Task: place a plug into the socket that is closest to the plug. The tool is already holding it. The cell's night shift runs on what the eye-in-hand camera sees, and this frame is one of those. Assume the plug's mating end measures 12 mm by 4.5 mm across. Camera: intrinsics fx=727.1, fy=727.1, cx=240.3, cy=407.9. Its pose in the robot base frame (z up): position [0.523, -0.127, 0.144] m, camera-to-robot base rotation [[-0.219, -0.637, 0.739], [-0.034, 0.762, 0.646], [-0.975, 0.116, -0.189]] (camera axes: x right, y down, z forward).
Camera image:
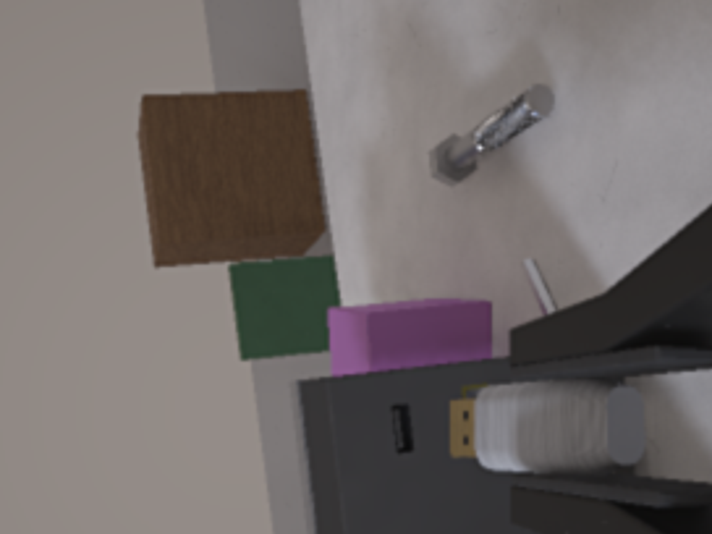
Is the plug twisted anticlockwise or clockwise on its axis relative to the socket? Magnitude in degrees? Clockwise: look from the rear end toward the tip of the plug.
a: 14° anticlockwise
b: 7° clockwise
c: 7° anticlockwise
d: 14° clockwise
b

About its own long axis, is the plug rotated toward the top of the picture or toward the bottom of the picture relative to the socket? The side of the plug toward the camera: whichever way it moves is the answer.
Up

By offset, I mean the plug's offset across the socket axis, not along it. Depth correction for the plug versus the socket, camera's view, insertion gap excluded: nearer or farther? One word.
nearer

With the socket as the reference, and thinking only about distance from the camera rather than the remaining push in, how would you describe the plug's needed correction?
Closer to the camera

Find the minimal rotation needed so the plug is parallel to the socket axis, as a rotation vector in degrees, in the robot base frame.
[-5, 6, 0]

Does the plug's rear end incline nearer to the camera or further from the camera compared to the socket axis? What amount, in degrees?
Further, 8°

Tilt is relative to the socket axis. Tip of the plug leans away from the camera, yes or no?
No

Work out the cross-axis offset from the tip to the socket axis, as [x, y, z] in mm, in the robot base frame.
[0.1, -0.1, 2.2]

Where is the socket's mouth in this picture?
[402, 428]

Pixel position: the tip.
[458, 428]

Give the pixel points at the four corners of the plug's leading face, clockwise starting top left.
[449, 400], [467, 400], [467, 455], [450, 456]

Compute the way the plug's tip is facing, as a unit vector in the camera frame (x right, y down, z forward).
[-0.32, 0.04, 0.95]

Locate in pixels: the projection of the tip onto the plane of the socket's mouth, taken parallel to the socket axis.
[411, 427]
